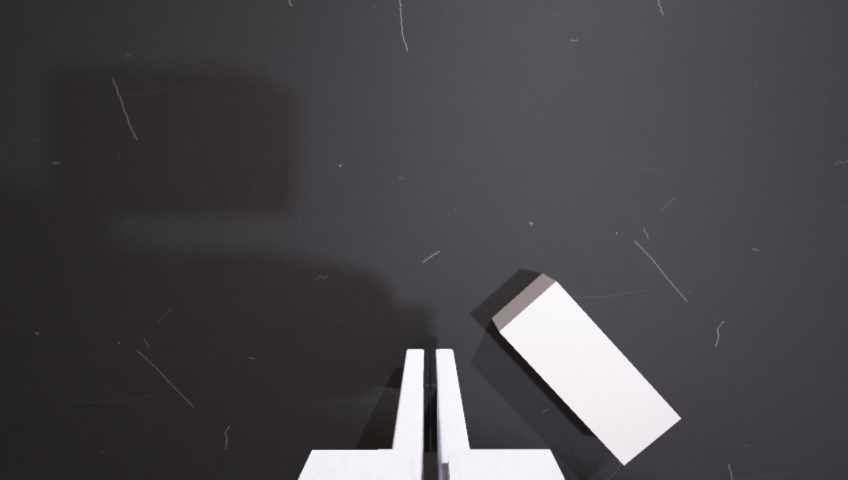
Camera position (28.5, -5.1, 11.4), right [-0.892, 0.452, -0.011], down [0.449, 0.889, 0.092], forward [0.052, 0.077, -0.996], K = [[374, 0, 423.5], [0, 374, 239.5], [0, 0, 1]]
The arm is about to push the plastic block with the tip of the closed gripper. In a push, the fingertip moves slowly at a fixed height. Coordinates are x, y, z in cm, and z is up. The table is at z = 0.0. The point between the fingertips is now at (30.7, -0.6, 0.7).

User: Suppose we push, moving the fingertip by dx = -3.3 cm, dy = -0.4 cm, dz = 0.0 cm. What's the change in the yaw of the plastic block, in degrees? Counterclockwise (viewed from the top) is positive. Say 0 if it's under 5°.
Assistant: -24

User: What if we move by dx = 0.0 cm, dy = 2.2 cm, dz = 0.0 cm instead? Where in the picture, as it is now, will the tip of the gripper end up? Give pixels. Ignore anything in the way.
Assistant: (462, 437)

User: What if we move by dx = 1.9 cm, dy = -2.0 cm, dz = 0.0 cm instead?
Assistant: (341, 343)

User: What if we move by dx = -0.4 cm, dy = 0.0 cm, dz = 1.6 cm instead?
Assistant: (442, 397)
